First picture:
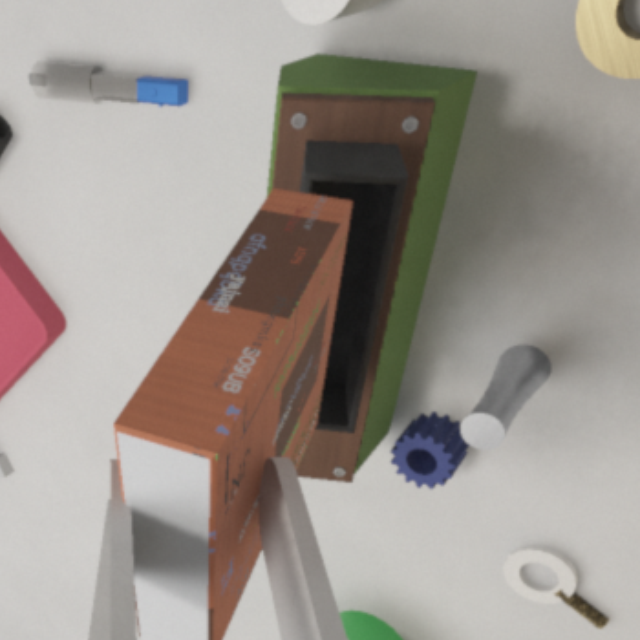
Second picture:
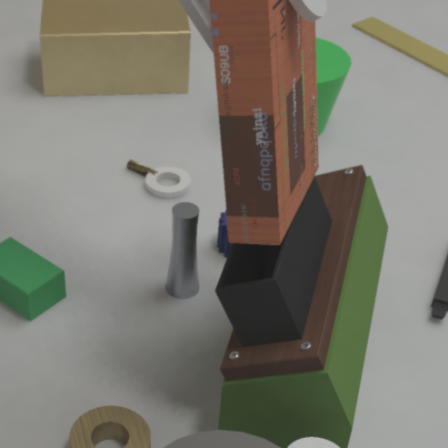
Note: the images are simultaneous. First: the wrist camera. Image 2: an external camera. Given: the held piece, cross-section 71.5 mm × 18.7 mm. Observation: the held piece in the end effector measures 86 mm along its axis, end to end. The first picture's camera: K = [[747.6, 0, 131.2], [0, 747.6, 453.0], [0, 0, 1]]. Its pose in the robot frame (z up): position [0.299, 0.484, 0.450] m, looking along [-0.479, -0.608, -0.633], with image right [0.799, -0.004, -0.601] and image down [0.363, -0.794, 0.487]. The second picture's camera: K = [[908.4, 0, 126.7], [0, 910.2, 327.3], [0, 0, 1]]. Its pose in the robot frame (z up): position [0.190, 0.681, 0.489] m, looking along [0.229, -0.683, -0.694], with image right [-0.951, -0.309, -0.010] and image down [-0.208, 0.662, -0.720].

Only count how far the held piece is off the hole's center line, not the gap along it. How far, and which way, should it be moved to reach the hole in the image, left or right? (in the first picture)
9 mm right

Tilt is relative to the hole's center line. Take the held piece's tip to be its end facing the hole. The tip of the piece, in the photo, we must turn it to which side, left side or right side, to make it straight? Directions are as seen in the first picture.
left

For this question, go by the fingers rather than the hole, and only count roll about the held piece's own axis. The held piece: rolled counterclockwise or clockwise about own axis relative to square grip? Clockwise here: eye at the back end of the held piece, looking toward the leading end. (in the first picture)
counterclockwise

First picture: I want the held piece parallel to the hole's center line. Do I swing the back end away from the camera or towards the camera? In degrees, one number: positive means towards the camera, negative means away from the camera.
+8.5

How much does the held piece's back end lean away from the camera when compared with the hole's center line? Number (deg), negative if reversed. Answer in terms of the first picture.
+8.5

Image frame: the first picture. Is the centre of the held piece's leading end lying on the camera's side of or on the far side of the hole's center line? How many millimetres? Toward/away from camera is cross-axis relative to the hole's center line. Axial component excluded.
camera's side, 5 mm
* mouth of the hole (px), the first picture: (332, 316)
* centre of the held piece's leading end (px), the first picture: (298, 318)
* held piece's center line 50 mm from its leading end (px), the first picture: (232, 444)
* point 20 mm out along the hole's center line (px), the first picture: (334, 351)
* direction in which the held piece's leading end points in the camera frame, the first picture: [0.43, -0.68, 0.59]
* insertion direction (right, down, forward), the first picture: [0.19, -0.59, 0.78]
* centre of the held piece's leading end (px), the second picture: (277, 203)
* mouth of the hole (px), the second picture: (264, 223)
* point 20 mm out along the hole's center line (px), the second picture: (247, 182)
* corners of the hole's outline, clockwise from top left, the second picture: (259, 178), (304, 168), (270, 276), (220, 285)
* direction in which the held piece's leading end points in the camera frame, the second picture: [0.13, 0.85, 0.51]
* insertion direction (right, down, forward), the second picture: [0.43, 0.74, 0.52]
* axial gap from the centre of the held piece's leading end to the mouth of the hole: 10 mm
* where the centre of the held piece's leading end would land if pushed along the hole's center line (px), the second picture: (285, 224)
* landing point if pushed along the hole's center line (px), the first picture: (298, 301)

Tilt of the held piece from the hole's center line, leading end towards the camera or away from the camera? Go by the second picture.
towards

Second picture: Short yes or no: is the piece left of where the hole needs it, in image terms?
No
